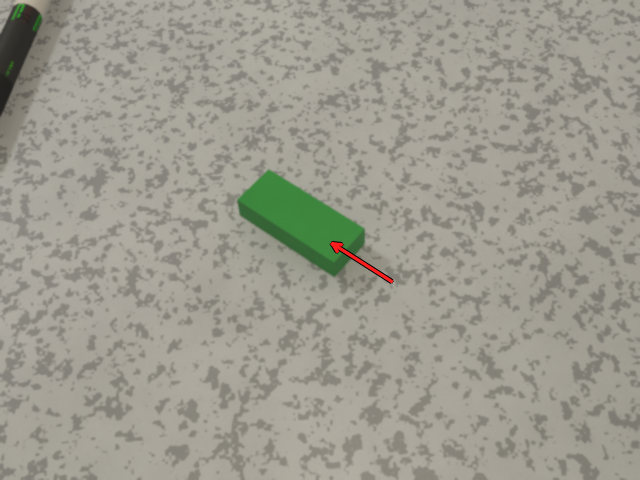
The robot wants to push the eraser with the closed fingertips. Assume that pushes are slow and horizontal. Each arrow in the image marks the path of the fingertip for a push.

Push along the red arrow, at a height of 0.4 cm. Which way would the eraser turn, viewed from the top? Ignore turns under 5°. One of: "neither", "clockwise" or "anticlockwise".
neither
